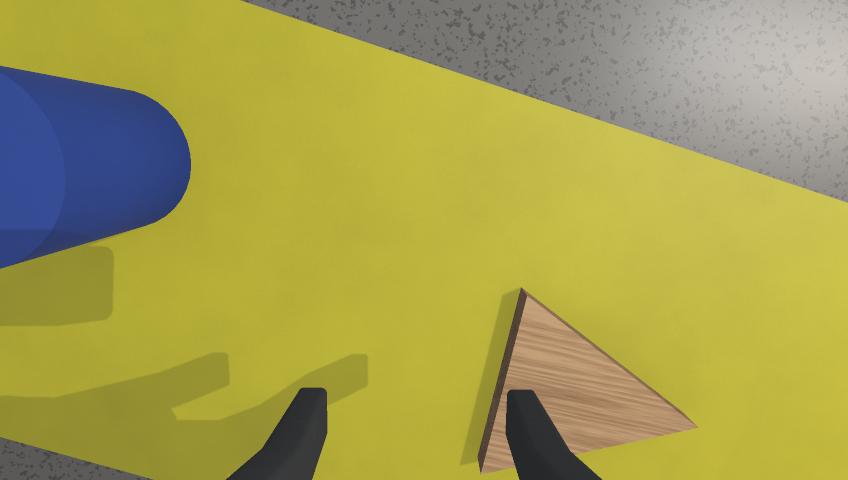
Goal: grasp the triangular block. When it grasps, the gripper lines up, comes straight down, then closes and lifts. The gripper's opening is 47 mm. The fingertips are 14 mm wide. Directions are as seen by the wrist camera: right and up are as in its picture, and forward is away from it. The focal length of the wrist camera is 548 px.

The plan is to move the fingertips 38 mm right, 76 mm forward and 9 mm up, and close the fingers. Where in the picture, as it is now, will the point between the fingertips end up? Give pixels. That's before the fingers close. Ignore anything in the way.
(513, 330)

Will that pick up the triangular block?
No
